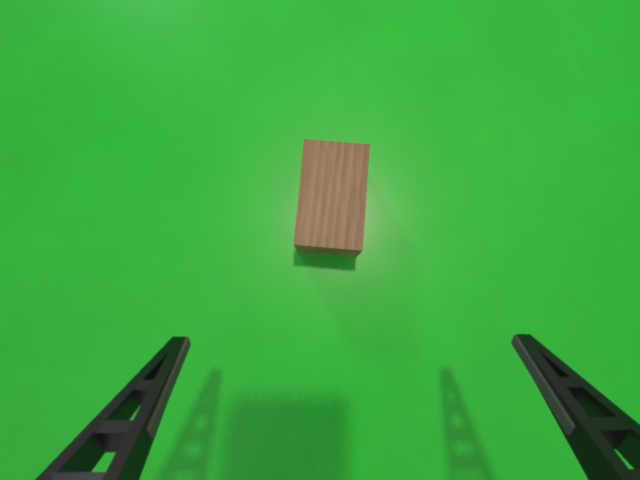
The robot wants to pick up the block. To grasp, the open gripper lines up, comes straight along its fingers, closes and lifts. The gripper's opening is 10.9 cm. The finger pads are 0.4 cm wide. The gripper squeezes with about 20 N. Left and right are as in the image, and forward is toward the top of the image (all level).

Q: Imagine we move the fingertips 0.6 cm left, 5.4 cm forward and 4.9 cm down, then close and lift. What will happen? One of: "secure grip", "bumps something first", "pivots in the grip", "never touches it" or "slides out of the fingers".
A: slides out of the fingers

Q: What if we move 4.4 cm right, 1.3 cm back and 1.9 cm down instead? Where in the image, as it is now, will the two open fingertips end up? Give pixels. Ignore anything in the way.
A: (319, 368) and (602, 367)

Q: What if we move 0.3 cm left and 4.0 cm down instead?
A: (215, 329) and (458, 328)

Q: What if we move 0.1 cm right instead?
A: (193, 340) and (515, 338)

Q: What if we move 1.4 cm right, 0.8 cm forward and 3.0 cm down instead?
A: (249, 312) and (504, 311)
